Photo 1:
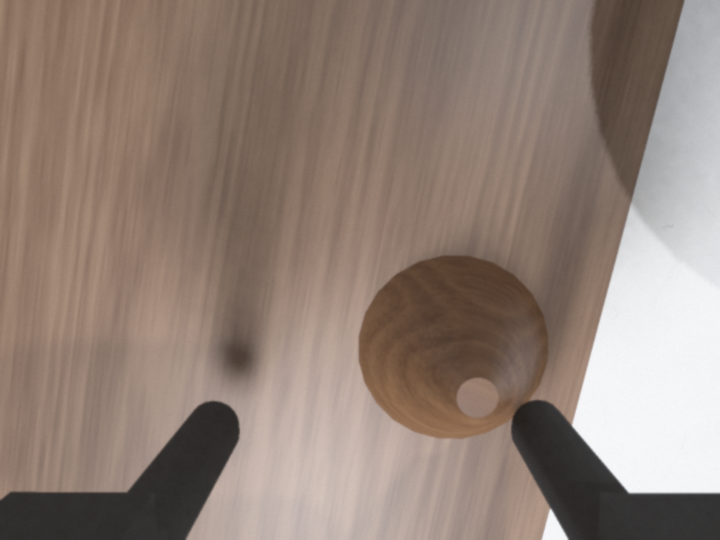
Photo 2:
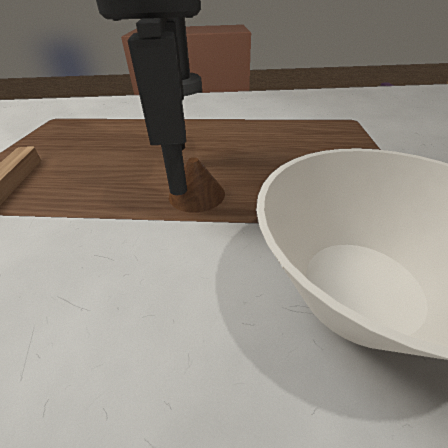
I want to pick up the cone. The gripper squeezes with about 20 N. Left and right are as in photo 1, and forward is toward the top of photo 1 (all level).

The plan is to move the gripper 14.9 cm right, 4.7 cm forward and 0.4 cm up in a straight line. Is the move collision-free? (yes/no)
no
